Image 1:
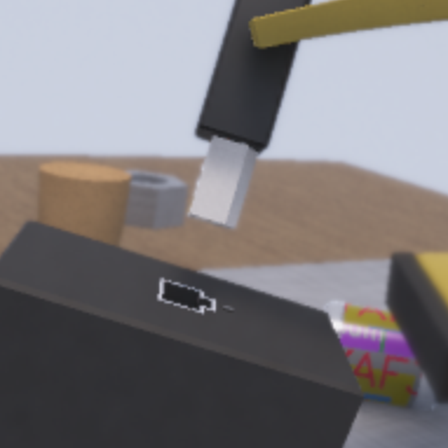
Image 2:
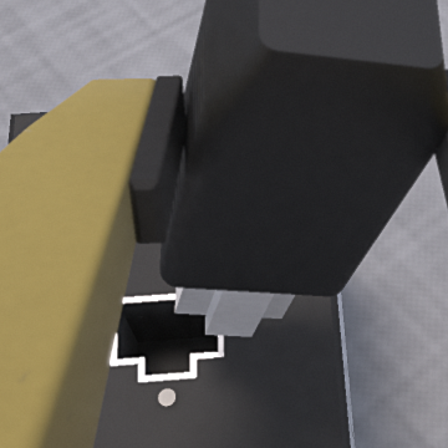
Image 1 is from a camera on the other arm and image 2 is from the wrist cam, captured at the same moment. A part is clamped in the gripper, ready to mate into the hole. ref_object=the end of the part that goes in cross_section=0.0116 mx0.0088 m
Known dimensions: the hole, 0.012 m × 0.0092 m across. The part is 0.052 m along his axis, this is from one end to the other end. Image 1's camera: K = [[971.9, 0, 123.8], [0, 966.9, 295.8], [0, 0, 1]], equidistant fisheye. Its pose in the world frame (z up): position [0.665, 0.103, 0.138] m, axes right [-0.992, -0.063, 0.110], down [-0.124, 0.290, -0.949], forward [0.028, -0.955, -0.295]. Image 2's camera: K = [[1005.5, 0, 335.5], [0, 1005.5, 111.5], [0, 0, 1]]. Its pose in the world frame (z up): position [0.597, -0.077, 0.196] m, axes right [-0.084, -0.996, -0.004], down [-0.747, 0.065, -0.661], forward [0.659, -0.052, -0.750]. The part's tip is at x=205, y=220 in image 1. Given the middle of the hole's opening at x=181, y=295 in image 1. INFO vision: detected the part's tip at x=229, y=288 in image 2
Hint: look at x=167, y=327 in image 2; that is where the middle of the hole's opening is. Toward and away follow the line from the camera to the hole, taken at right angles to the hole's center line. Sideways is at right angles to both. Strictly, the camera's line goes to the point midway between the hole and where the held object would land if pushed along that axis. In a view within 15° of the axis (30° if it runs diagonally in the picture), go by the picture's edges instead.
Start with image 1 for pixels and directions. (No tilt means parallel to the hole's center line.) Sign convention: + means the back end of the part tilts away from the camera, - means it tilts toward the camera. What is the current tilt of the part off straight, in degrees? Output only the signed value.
+14
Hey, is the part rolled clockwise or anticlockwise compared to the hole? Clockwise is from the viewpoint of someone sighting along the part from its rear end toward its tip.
clockwise
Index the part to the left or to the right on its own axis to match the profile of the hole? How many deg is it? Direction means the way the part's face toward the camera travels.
right, 3°
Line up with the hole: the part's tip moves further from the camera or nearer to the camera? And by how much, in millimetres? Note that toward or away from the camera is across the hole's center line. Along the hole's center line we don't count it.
nearer, 8.4 mm
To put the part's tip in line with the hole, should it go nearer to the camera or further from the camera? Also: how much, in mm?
nearer, 8.4 mm
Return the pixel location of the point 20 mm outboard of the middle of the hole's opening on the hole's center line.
x=217, y=190
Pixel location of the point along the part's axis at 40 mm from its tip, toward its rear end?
x=266, y=16
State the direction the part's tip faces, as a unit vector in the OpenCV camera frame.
[-0.29, 0.95, 0.06]
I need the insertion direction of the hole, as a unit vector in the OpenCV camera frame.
[-0.29, 0.91, 0.30]
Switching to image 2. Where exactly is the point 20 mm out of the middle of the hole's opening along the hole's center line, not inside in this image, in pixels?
x=141, y=263
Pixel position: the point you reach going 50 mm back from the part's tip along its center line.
x=344, y=16
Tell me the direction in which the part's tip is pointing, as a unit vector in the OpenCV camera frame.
[-0.25, 0.52, 0.82]
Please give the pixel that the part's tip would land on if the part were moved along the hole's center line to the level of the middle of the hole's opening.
x=237, y=325
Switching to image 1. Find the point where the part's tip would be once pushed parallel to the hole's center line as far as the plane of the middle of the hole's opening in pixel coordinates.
x=184, y=283
